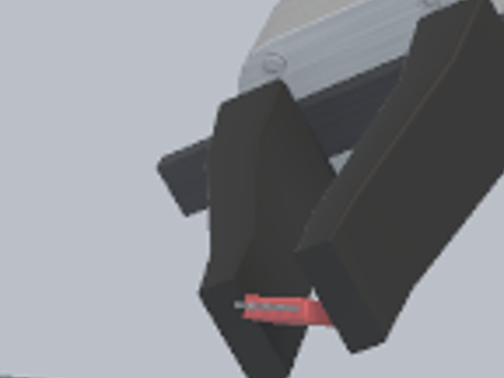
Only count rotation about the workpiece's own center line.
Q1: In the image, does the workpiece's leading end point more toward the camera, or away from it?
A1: Toward
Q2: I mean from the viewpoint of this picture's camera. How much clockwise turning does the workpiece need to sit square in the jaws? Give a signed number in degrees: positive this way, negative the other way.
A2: -21.8
